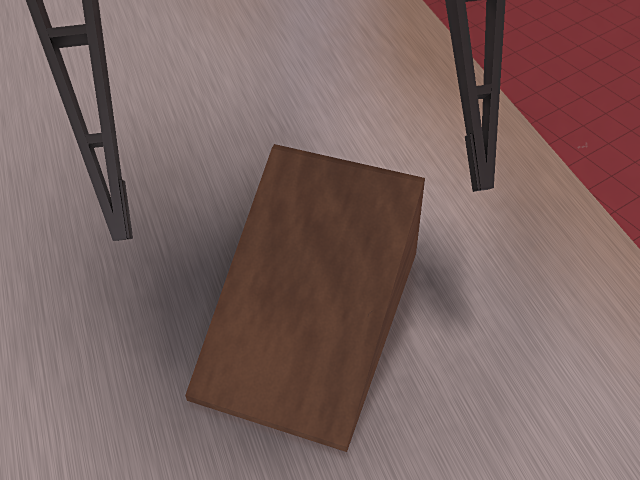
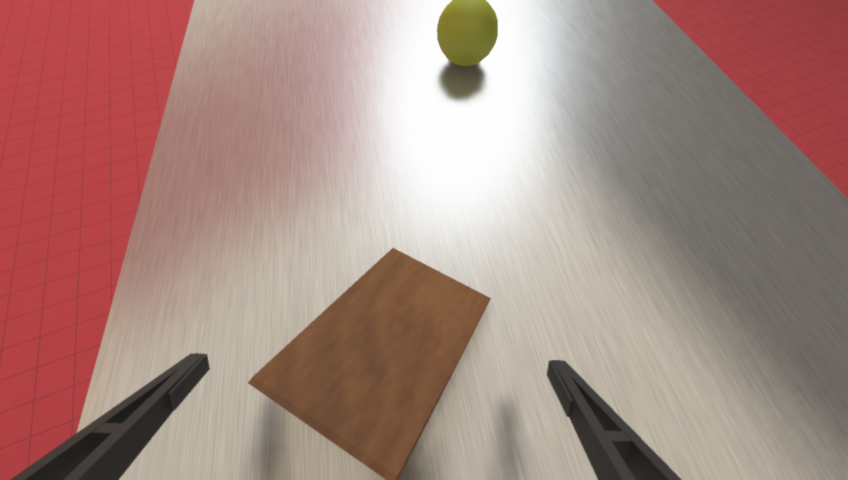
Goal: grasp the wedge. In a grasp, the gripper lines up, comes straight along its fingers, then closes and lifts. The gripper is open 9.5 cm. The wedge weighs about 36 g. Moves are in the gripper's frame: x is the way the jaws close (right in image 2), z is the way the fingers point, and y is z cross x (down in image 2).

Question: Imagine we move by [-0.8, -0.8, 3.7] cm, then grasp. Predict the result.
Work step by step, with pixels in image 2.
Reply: Open fingertips: [238, 278] and [496, 284]
Their height above the table: 1.4 cm
Way in: clear.
The fingers overlap it by 1.0 cm from their tips.
They meet a corner or a slope.
That's too steep for friction to hold.
Answer: It slips out as the fingers close.

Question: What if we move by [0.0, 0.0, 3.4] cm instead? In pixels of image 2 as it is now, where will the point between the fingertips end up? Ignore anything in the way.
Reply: [389, 306]

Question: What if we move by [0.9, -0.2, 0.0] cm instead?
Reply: [410, 360]

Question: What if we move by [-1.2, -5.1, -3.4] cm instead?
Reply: [273, 216]

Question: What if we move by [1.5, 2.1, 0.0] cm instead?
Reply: [430, 424]
